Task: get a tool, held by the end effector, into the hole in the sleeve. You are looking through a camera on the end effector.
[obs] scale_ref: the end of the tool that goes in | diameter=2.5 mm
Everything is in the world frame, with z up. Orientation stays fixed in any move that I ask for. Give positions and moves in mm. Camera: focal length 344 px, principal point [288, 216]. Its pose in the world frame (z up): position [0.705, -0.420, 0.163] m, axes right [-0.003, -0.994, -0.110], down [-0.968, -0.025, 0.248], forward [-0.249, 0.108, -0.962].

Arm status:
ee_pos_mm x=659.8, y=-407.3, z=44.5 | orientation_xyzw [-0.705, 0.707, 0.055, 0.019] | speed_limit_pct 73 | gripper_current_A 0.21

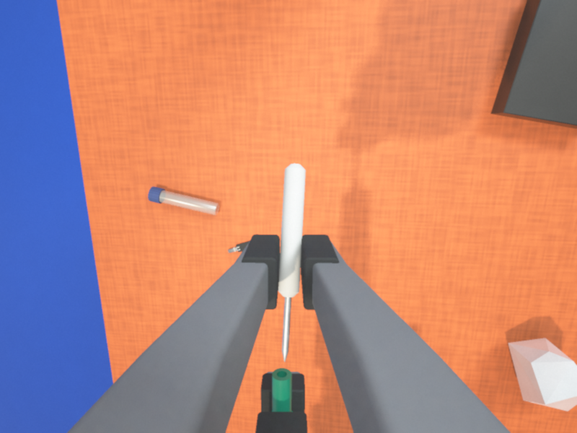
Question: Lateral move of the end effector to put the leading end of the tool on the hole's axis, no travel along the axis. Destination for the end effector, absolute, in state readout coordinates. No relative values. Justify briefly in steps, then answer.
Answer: Now at x=659.8, y=-407.3, z=44.5
Move by x=0.2, y=0.5, z=3.7
x: 659.8 + 0.2 = 660.0
y: -407.3 + 0.5 = -406.8
z: 44.5 + 3.7 = 48.2
Answer: x=660.0, y=-406.8, z=48.2
